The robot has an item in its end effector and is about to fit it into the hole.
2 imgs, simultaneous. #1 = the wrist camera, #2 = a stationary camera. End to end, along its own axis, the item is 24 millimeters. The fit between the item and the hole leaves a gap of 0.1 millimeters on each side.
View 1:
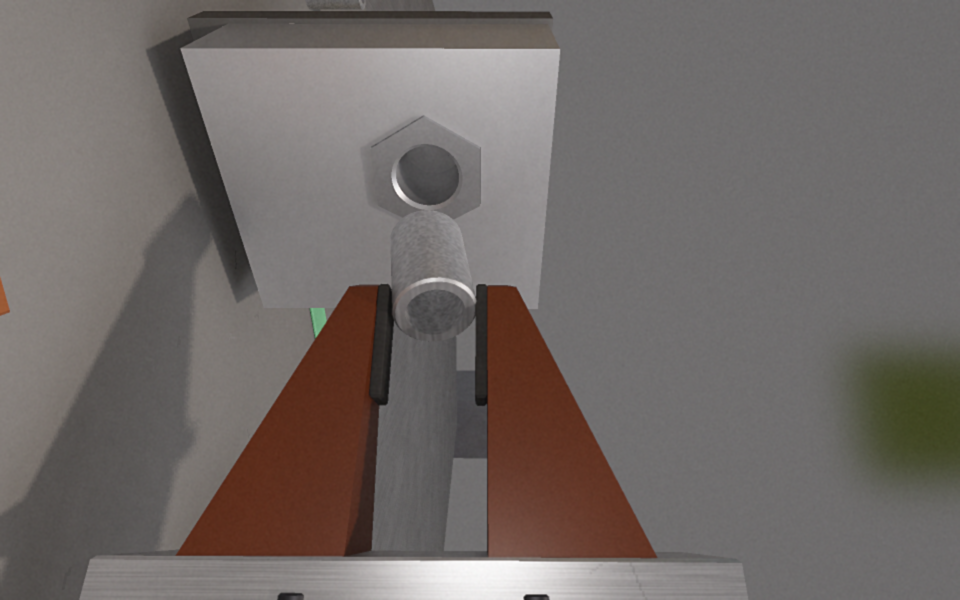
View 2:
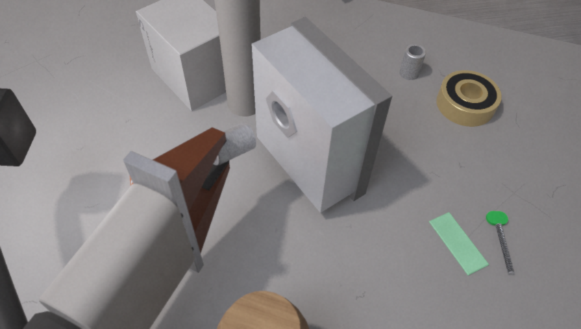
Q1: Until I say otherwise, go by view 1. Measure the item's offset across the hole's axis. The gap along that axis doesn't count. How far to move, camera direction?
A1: 3.3 mm toward the camera.
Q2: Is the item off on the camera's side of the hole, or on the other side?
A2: the other side
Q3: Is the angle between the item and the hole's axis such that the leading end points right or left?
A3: left
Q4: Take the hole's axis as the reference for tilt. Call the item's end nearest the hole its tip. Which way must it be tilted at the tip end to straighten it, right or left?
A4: right
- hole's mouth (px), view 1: (427, 178)
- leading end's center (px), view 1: (426, 241)
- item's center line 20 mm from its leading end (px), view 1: (433, 299)
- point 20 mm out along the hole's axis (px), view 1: (419, 217)
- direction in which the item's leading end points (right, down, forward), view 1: [-0.15, -0.64, 0.75]
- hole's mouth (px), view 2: (280, 115)
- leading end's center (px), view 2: (247, 135)
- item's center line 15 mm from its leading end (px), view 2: (225, 146)
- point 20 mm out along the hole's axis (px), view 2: (250, 130)
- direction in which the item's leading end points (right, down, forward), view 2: [0.78, -0.39, 0.49]
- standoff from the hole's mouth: 24.2 mm
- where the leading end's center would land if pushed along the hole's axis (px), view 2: (283, 117)
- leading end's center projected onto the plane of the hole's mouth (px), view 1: (434, 192)
